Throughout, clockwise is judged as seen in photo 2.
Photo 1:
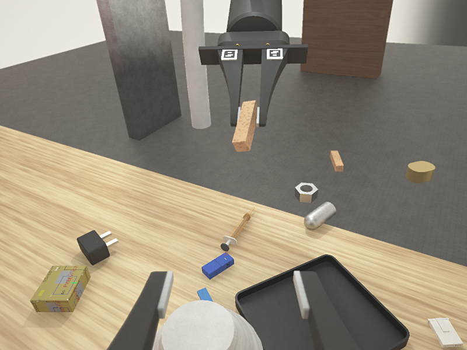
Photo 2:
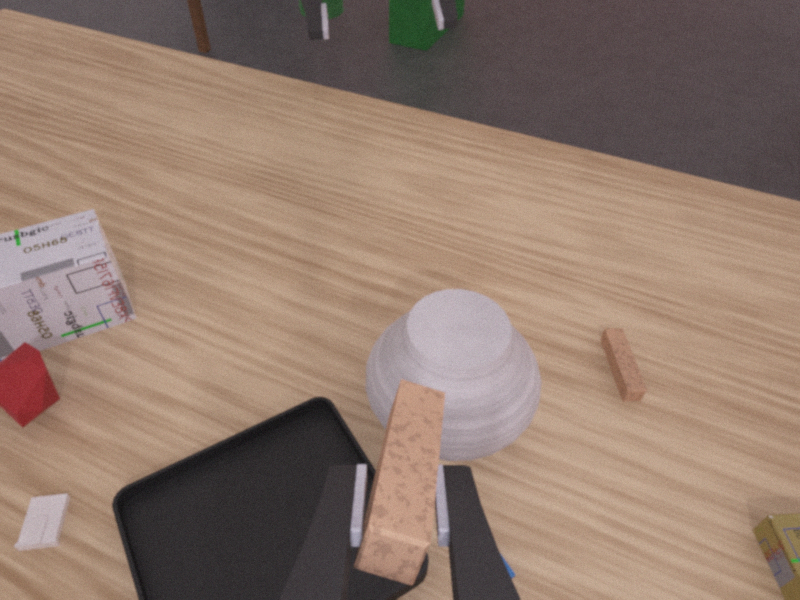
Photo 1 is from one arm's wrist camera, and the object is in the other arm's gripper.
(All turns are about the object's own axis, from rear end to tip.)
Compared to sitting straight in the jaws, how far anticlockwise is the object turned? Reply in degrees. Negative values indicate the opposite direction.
-16
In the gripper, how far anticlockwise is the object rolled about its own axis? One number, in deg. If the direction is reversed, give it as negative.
-16
